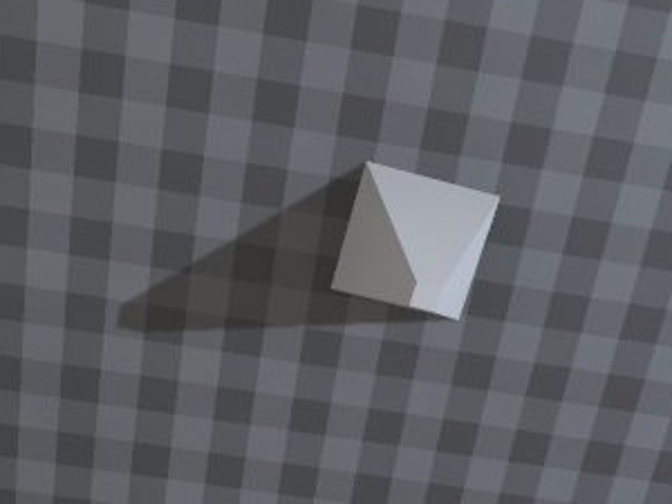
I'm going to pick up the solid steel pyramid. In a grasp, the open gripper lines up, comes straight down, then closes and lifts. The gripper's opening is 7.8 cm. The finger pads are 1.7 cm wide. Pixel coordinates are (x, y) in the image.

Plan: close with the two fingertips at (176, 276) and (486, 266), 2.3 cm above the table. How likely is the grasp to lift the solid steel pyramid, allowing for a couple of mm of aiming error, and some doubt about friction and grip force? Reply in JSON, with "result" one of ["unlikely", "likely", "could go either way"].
{"result": "could go either way"}
